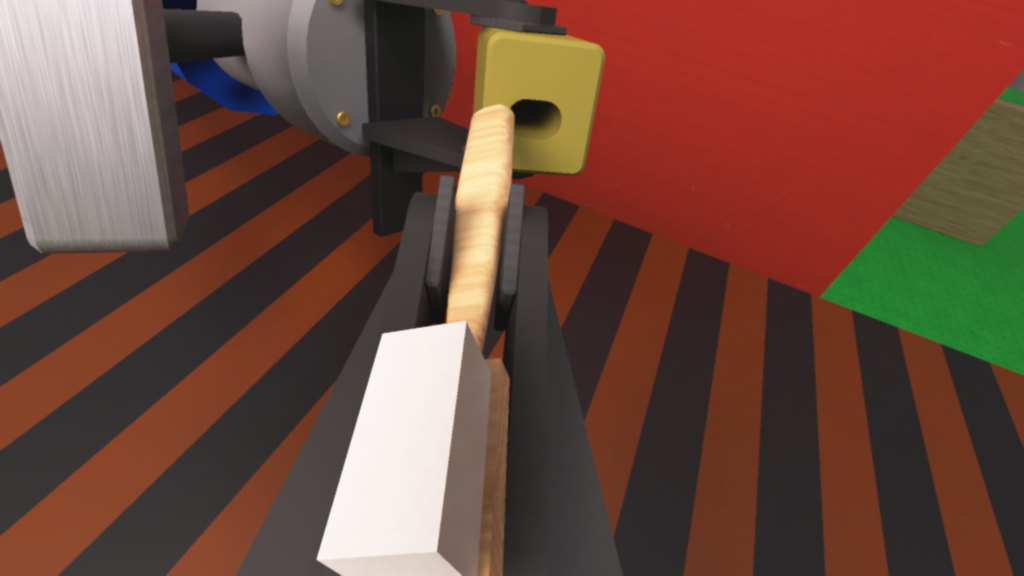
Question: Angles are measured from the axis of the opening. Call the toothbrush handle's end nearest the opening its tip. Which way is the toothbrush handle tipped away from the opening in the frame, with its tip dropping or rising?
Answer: rising
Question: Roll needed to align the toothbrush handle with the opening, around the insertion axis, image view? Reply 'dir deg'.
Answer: cw 21
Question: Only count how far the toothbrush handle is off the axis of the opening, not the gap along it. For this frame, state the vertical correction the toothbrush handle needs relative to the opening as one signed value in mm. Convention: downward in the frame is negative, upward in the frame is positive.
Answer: -1.9 mm
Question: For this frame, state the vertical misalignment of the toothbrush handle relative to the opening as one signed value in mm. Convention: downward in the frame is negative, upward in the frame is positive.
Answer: +1.9 mm
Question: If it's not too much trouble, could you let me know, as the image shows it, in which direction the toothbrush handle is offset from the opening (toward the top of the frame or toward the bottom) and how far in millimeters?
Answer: Toward the top of the frame, 1.9 mm
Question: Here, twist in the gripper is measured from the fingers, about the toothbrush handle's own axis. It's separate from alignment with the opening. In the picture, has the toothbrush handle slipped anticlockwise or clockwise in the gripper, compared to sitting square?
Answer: anticlockwise
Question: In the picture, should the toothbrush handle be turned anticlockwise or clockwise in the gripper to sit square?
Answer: clockwise
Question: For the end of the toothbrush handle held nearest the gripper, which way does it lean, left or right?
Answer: left
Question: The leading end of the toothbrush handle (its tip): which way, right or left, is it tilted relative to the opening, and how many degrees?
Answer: Right, 8°
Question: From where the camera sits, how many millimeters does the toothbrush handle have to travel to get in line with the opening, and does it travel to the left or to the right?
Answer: 9.7 mm, to the right
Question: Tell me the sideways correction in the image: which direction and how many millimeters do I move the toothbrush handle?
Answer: Right, 9.7 mm
